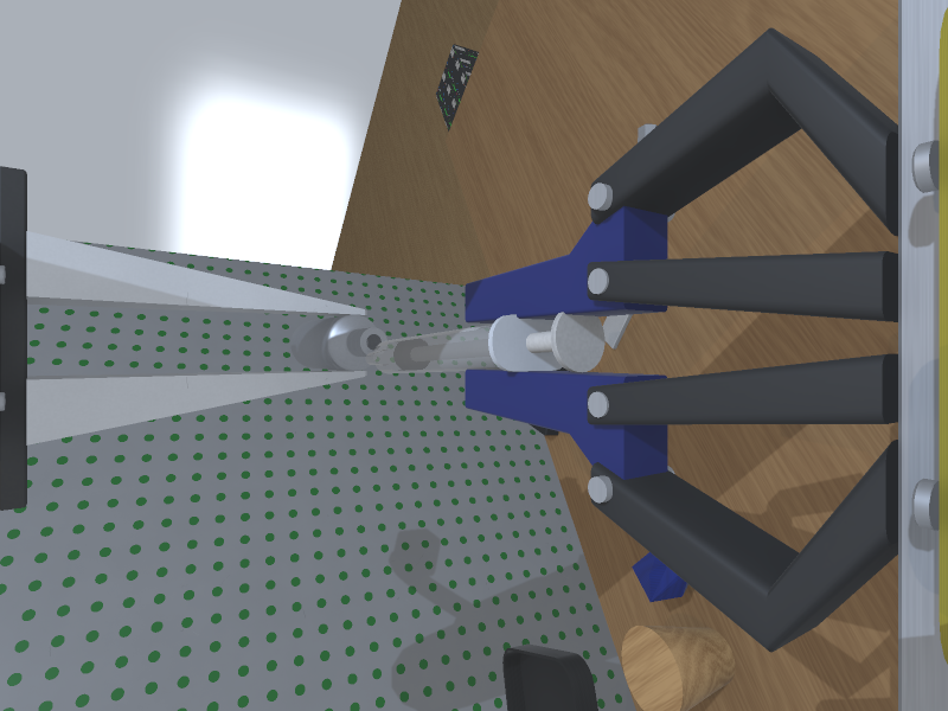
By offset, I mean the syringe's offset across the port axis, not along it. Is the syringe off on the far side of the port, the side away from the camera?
No

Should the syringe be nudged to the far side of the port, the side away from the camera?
Yes

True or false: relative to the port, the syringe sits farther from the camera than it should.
False

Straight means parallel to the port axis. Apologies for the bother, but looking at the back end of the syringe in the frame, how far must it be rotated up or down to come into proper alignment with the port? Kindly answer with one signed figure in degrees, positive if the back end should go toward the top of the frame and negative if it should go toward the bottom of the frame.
-3°

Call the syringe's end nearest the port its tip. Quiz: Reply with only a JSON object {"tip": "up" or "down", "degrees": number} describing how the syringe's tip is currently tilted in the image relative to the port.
{"tip": "down", "degrees": 3}

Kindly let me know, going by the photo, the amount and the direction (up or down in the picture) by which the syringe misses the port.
Down, 6 mm
